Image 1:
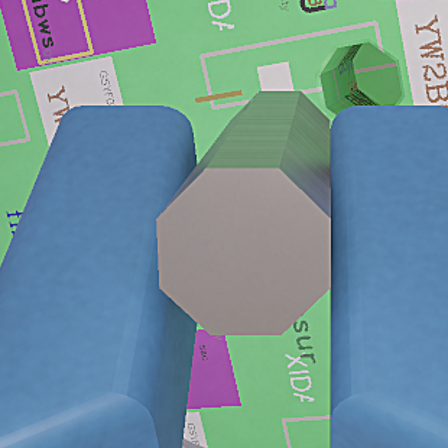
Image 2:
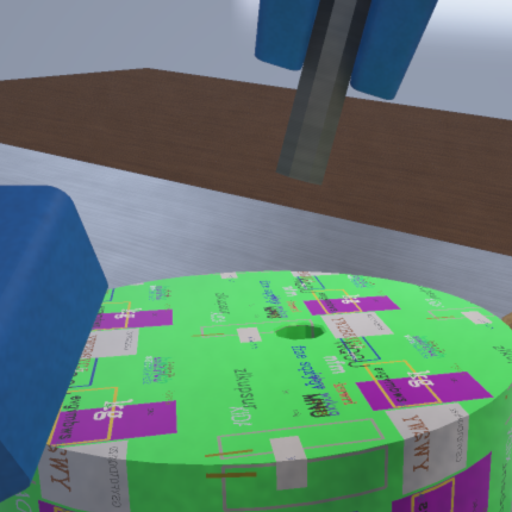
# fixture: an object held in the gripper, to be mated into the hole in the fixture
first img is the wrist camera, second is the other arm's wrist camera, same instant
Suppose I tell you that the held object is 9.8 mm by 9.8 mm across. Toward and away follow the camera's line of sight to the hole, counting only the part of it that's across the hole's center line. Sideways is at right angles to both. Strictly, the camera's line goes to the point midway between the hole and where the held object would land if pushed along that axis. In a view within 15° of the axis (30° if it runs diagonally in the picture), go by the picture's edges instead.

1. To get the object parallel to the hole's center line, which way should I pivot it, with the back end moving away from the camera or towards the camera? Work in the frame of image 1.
away

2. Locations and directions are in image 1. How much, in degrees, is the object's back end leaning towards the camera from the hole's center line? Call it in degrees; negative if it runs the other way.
14
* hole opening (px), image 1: [359, 85]
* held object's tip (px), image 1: [280, 140]
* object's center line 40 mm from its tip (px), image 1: [249, 238]
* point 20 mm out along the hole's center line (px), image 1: [317, 109]
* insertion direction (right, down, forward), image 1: [0.26, -0.29, 0.92]
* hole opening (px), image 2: [299, 330]
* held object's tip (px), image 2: [298, 178]
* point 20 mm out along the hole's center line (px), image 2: [298, 243]
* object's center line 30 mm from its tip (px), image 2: [336, 34]
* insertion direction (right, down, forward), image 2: [-0.03, 0.96, 0.26]
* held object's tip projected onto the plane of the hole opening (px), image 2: [300, 331]
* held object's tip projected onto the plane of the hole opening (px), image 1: [360, 91]

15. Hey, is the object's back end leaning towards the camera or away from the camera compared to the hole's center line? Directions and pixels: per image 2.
away

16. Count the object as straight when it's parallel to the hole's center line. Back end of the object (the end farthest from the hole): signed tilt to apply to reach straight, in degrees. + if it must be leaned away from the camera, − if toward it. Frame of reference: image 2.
-2°
